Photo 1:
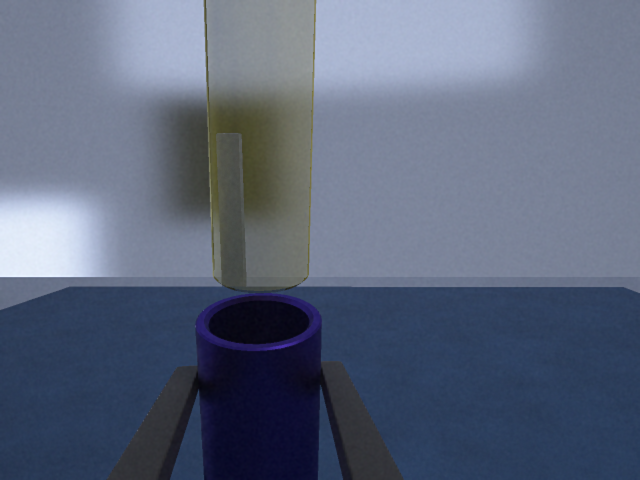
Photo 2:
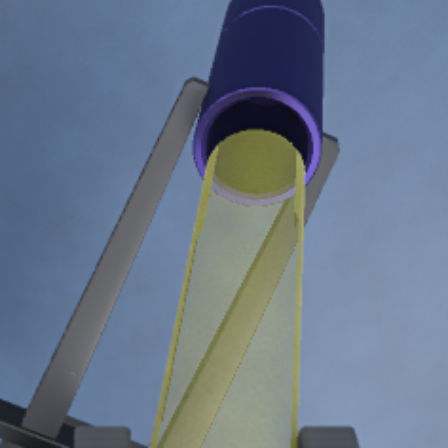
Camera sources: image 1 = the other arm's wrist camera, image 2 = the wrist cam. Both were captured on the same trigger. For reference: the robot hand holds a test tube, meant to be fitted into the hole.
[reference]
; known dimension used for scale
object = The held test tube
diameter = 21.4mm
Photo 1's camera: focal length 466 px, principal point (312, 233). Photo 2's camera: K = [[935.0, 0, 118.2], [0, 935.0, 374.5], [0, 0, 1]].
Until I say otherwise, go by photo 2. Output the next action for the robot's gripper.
It's lined up and straight, so guide it straight in.
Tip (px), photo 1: (261, 276)
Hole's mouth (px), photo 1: (259, 317)
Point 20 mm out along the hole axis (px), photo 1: (258, 233)
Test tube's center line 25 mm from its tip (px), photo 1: (261, 164)
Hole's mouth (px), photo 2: (256, 150)
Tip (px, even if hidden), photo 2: (255, 173)
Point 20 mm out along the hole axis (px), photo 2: (250, 193)
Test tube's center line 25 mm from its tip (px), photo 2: (248, 233)
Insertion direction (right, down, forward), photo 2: [0.17, -0.63, 0.76]
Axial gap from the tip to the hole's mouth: 10.2 mm
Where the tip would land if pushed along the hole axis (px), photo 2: (258, 152)
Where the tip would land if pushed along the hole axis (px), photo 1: (262, 317)
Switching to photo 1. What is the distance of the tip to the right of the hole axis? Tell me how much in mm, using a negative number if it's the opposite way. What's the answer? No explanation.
0.6
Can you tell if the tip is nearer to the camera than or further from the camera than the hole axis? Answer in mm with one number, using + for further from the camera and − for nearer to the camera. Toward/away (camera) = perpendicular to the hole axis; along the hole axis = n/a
-0.4
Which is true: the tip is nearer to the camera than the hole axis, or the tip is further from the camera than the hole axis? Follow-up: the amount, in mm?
Nearer, 0.4 mm
